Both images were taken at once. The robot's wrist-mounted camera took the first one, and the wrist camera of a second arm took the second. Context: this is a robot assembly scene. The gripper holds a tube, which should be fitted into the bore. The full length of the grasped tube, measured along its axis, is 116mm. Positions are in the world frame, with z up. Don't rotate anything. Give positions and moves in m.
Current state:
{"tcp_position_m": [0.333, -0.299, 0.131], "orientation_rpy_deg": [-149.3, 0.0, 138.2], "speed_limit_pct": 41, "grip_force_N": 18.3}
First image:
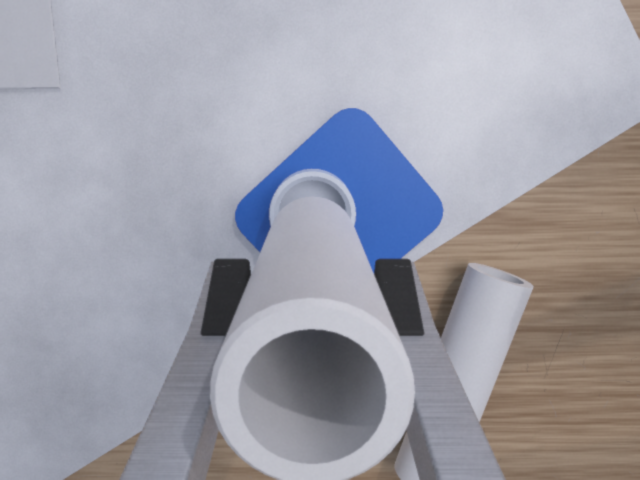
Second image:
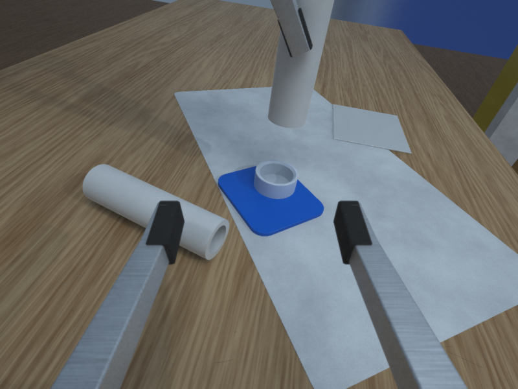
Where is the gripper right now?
[0.333, -0.299, 0.131]

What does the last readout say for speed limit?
41%

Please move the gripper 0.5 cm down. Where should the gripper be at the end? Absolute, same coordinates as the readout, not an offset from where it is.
[0.333, -0.299, 0.126]
